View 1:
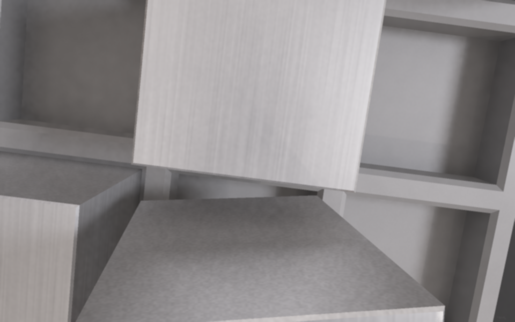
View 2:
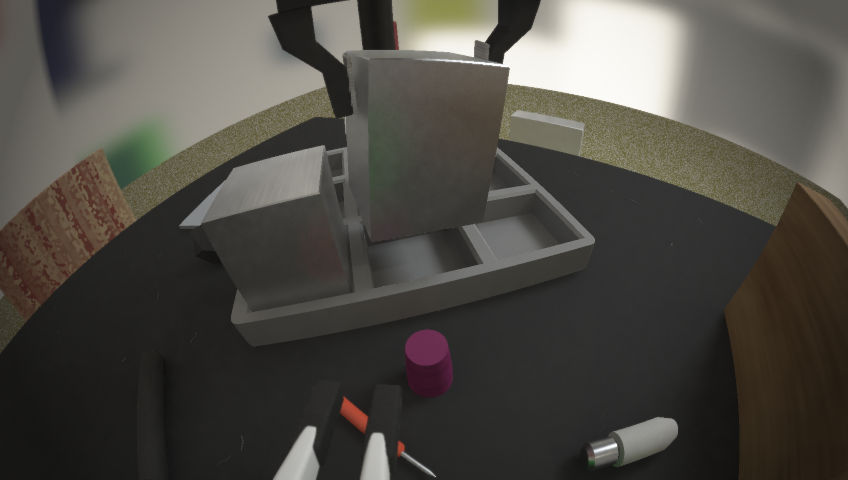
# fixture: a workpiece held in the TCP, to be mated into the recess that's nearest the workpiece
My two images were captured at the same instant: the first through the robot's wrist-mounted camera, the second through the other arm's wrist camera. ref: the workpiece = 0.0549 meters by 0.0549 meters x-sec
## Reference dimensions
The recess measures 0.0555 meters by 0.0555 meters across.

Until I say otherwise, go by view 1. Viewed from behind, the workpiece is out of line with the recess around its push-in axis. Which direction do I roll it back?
Clockwise

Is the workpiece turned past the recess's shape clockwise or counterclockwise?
counterclockwise

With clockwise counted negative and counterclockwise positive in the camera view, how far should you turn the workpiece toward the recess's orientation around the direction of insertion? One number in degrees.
-7°

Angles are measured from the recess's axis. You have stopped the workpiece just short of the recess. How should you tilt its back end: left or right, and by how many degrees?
Left, 8°

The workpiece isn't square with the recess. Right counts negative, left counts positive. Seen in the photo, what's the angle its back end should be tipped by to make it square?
8°
